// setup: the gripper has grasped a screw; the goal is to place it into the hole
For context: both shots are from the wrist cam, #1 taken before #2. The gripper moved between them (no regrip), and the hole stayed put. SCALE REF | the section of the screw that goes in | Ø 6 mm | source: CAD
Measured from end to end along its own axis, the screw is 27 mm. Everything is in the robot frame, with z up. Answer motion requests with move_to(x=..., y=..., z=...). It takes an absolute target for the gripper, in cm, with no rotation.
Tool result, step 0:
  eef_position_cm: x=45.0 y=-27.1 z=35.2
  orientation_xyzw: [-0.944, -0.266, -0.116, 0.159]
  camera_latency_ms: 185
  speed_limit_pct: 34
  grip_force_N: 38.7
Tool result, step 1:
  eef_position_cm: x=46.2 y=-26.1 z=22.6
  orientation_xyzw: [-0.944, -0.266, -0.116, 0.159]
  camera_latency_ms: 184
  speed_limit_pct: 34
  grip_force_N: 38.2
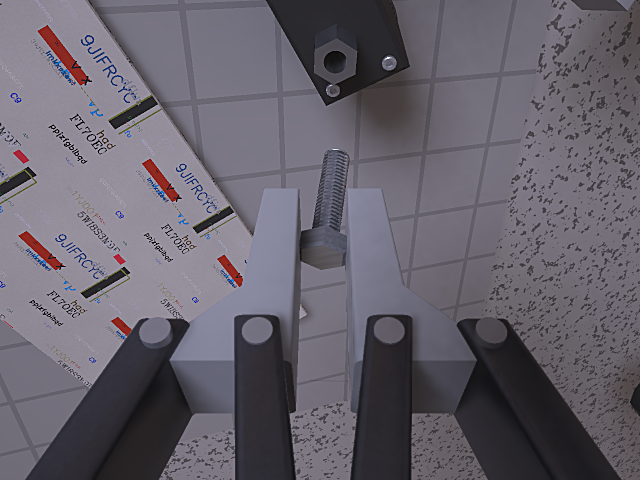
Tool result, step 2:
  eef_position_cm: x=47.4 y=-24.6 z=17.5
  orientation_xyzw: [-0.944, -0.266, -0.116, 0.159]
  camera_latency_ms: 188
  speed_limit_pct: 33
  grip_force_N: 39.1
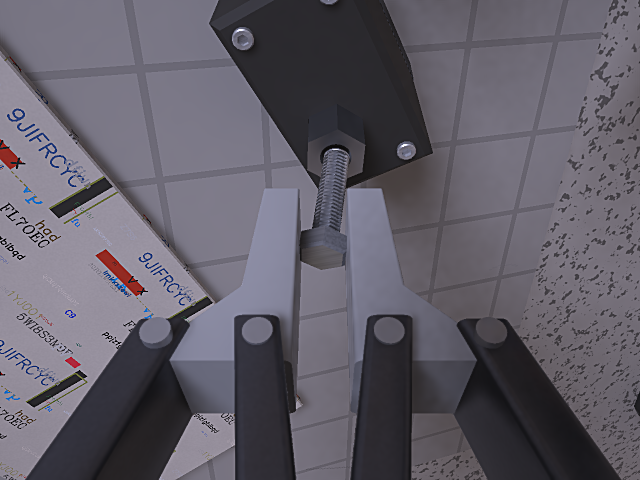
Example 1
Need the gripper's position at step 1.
x=46.2 y=-26.1 z=22.6
